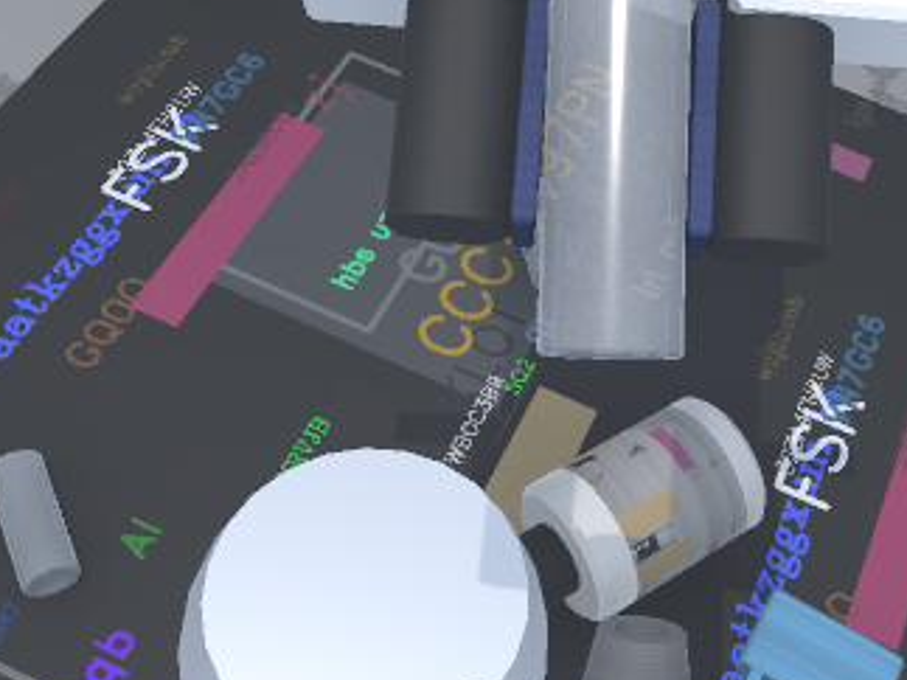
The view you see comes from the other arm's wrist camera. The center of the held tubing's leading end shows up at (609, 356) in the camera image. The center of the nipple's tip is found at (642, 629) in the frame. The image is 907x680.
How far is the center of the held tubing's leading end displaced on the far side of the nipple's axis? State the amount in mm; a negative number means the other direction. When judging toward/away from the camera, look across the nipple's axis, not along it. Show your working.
Leading end at (609, 356), nipple at (642, 629)
Gap along the axis ≈ 24.8 mm
Pushed straight on, it lands at (585, 612)
Its miss has a component of 11.0 px away from the camera
Scale that way ≈ 3.23 px/mm
Offset = 11.0 / 3.23 = 3.4 mm
=> 3.4
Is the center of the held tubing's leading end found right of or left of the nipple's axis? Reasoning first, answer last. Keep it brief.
Leading end at (609, 356), nipple at (642, 629)
Gap along the axis ≈ 24.8 mm
Pushed straight on, it lands at (585, 612)
Its miss has a component of 58.2 px left
Scale that way ≈ 10.54 px/mm
Offset = 58.2 / 10.54 = 5.5 mm
=> left
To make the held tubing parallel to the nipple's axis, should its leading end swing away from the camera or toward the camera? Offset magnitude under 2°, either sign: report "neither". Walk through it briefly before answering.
If it were straight, the held tubing would be seen about 83° from end-on
It's seen about 93° from end-on
Its rear end leans 93 - 83 = 10° away from the camera, so its leading end points toward the camera
=> away
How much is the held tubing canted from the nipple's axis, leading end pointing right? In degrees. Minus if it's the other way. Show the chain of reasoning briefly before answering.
Leading end at (609, 356)
30 mm back along its center line: (618, 50)
If it were straight, that would be at (640, 41)
The difference has a component of 21.7 px left
At about 10.37 px/mm, that's 21.7 / 10.37 = 2.1 mm
Its rear end leans asin(2.1 / 30) = 4° that way, so its leading end points right
=> 4
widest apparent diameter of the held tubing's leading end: 146 px
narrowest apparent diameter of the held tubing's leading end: 7 px
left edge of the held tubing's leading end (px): (536, 354)
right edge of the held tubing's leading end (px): (682, 358)
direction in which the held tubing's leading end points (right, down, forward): [-0.03, 0.99, -0.12]
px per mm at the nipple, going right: 10.7
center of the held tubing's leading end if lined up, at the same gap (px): (667, 366)
